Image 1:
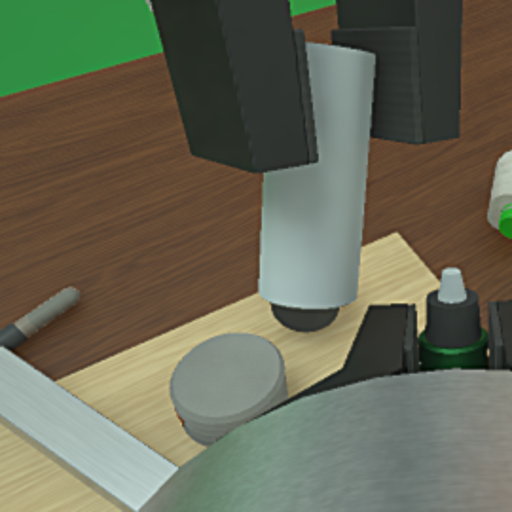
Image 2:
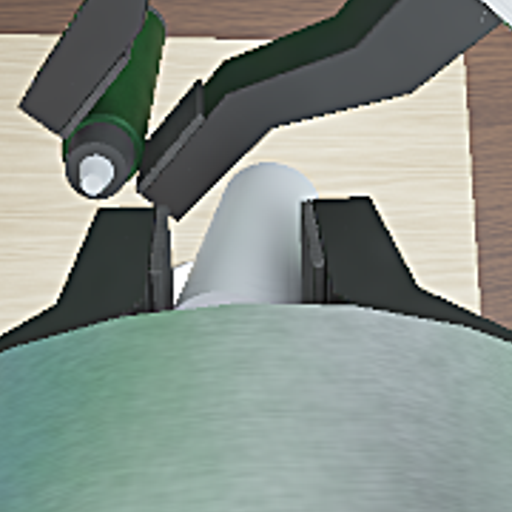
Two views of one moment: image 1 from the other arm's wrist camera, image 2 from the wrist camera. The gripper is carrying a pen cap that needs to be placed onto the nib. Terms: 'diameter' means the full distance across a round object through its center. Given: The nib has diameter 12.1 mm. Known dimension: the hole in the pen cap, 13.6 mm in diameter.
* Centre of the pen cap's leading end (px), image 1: [309, 294]
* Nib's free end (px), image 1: [451, 271]
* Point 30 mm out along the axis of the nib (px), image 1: [446, 123]
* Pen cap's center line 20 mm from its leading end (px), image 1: [315, 182]
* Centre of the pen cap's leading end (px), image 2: [271, 207]
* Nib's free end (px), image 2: [92, 184]
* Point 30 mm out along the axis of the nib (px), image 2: [66, 270]
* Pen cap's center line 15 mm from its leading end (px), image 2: [258, 249]
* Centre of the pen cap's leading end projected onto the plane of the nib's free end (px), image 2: [270, 200]
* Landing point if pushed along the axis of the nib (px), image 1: [310, 309]
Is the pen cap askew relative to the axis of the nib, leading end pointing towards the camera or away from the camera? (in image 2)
Towards
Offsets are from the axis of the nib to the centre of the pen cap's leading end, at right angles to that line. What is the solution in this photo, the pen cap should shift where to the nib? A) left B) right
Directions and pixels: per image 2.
A
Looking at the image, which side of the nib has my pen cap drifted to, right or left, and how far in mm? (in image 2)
Right, 30.4 mm
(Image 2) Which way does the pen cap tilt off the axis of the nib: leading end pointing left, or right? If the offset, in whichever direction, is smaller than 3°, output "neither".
Right
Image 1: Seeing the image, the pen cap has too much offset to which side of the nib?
The left
